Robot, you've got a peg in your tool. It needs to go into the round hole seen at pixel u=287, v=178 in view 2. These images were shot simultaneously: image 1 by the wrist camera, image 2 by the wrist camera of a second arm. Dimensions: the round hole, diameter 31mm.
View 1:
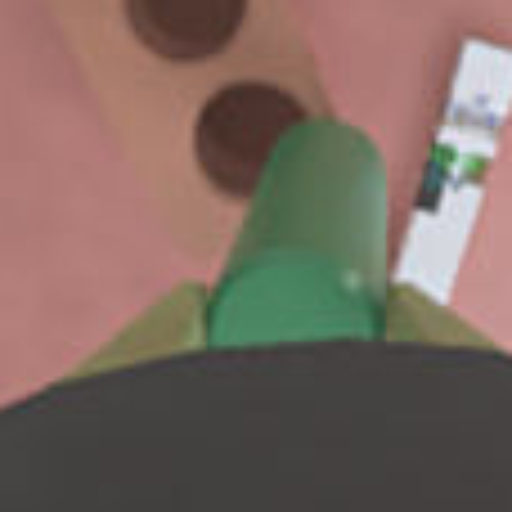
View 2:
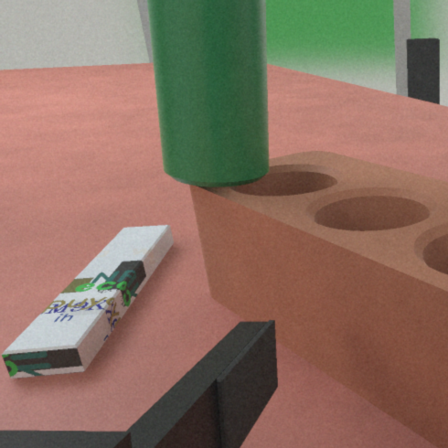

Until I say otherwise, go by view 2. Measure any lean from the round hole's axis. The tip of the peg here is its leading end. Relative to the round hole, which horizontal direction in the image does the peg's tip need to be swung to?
Right
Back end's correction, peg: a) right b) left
b
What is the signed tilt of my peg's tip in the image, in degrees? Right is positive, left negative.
-6°
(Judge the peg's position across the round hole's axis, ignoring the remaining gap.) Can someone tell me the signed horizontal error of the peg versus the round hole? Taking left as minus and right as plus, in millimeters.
-20.0 mm
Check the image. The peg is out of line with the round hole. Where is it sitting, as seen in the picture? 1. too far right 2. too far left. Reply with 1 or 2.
2
